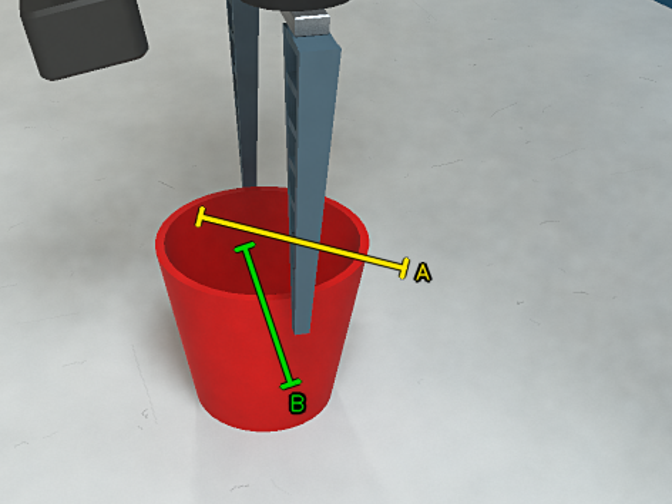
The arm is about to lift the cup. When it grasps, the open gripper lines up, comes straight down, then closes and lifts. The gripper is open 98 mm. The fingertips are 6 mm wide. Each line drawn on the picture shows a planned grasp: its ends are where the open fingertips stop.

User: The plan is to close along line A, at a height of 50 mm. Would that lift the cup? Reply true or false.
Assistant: false
